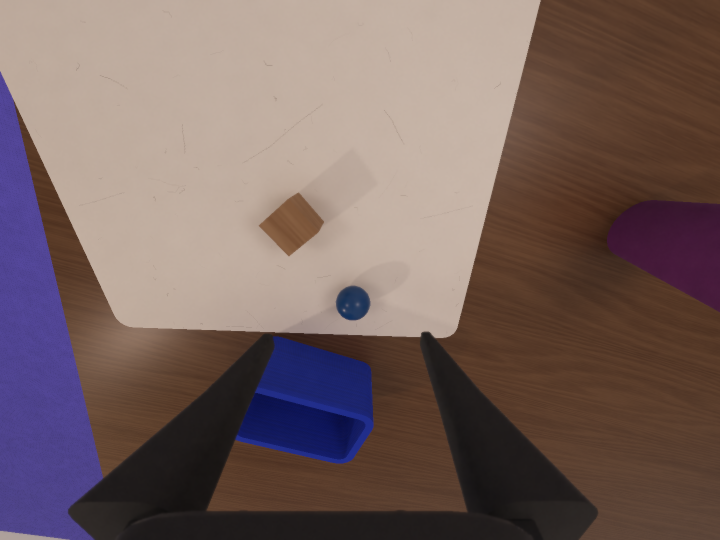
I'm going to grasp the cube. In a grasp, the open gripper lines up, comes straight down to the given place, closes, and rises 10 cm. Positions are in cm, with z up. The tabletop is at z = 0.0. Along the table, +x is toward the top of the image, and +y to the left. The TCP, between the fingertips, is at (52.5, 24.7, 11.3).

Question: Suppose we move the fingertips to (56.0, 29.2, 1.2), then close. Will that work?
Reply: Yes
